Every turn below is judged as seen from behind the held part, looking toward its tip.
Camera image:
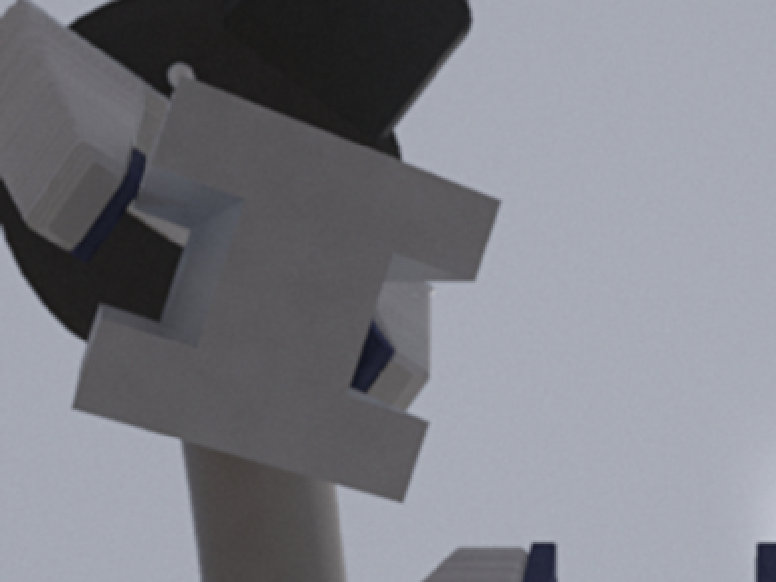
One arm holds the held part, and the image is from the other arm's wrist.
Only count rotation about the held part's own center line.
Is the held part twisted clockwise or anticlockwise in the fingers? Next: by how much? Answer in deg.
clockwise, 15 deg
